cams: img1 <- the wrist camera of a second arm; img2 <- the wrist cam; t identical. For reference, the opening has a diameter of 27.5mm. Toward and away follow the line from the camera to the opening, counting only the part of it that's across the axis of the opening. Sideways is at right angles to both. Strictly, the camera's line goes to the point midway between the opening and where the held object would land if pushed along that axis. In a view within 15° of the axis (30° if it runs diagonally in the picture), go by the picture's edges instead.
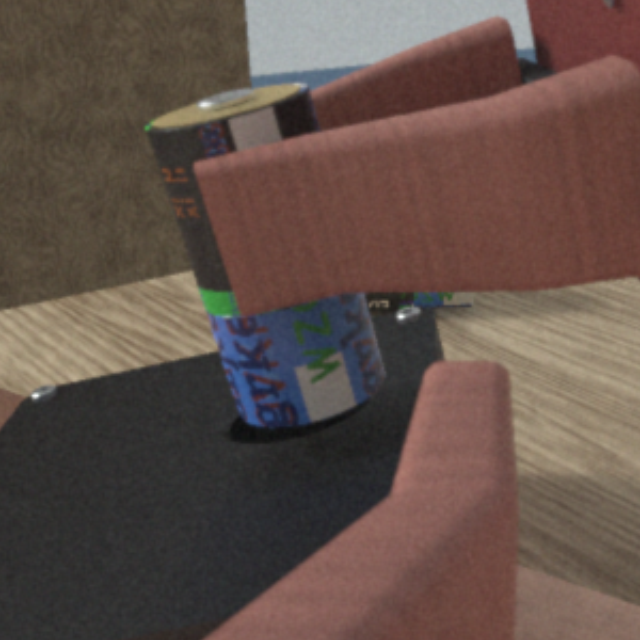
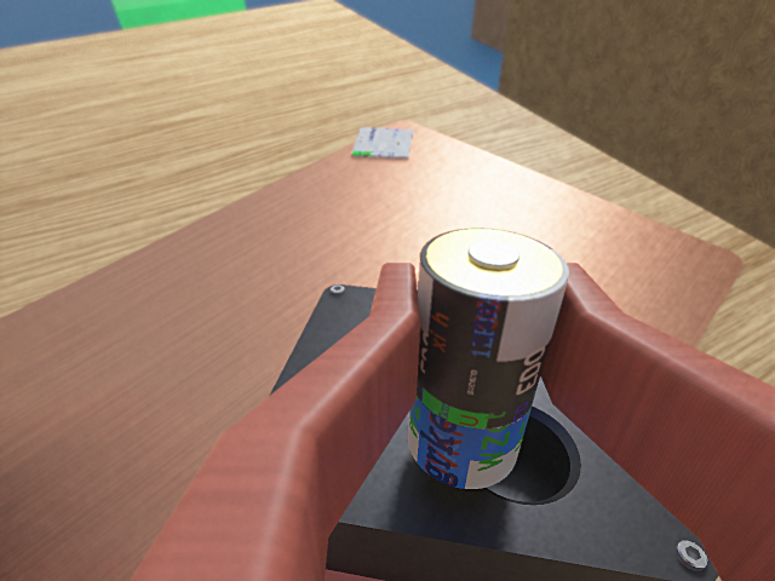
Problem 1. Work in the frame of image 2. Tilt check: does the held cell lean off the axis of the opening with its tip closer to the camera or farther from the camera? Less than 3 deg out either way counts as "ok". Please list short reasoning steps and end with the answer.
Tip at (461, 440)
50 mm back along its center line: (492, 257)
If it were straight, that would be at (492, 257)
The difference has a component of 0.0 px farther from the camera
At about 2.73 px/mm, that's 0.0 / 2.73 = 0.0 mm
Its rear end leans asin(0.0 / 50) = 0° that way
Answer: ok
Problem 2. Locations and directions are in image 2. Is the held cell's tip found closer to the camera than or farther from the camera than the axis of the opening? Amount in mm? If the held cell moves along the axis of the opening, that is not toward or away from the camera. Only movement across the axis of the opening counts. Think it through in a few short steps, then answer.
Image 2: tip at (461, 440), opening at (515, 446)
Image 1: tip at (312, 393), opening at (297, 403)
Let g be the gap along the axis, d the offset away from image 2's camera, and s the offset to the right in image 2
s ≈ -12.9 mm
In image 2 it looks -3.0 mm out along the axis: 0.64 g + 0.76 d + 0.06 s = -3.0
In image 1 it looks 0.9 mm out along the axis: 0.93 g + 0.15 d + 0.34 s = 0.9
Solving: g = 7.1 mm, d = -8.9 mm
Answer: closer, 8.9 mm
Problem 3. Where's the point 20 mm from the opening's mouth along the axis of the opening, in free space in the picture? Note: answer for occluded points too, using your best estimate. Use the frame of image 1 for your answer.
(267, 305)
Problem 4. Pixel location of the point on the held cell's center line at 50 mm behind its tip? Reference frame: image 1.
(226, 104)
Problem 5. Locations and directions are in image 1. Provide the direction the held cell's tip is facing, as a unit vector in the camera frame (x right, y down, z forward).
[0.21, 0.88, 0.43]
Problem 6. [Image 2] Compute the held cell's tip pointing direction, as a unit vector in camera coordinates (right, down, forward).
[-0.02, 0.83, 0.55]
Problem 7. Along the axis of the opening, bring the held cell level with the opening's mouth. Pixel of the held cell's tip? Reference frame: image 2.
(458, 458)
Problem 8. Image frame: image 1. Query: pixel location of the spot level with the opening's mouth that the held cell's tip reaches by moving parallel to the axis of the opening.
(323, 429)
